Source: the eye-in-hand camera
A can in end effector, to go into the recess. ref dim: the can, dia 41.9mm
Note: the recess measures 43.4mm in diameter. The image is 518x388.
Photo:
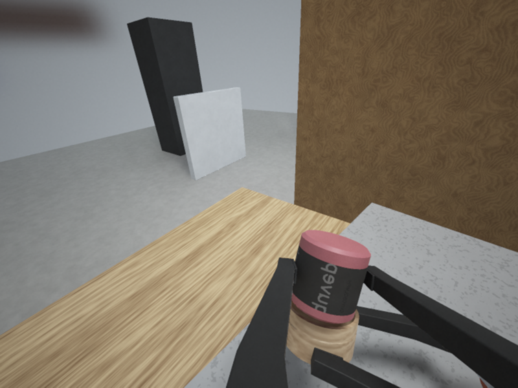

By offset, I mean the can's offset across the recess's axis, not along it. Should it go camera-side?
No.

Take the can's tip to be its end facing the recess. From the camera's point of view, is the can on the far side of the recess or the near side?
The near side

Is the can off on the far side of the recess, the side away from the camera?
No

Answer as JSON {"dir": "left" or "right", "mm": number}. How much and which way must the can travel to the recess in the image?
{"dir": "right", "mm": 1.4}

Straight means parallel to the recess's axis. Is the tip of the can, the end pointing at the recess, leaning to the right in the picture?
No
